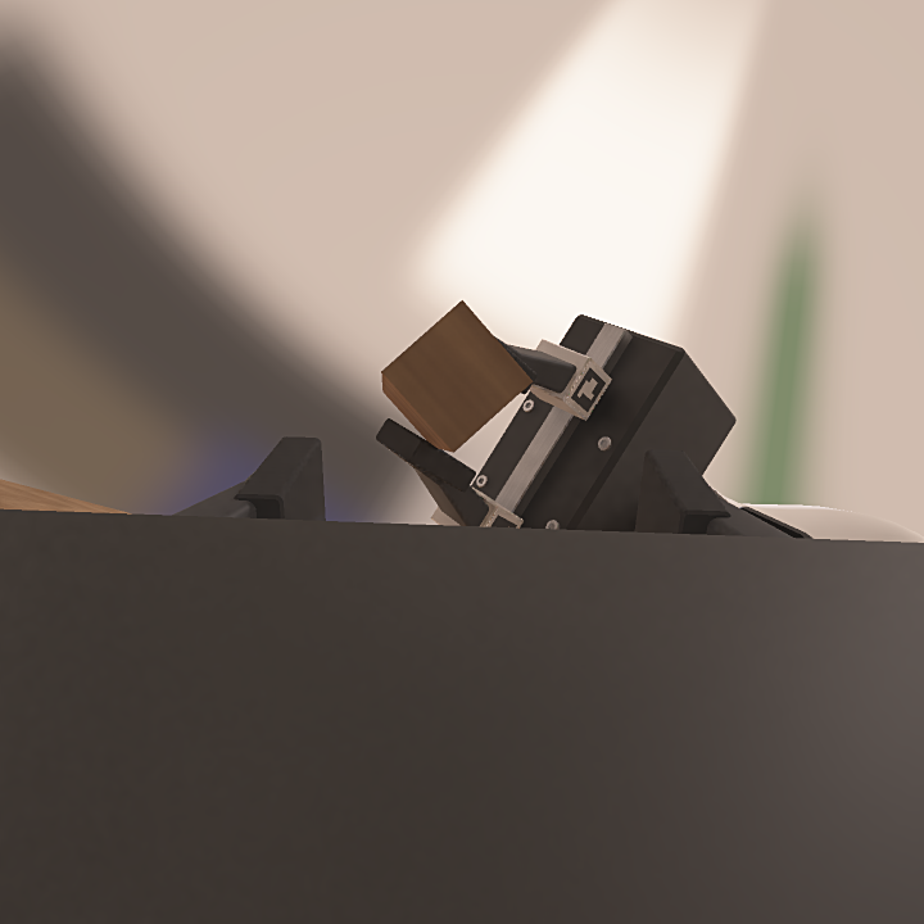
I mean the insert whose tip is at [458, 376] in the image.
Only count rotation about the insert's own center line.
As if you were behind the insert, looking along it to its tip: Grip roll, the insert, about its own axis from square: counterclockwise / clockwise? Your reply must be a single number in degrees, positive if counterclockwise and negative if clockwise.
+16

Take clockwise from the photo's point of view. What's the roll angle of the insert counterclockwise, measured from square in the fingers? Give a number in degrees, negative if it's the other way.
-16
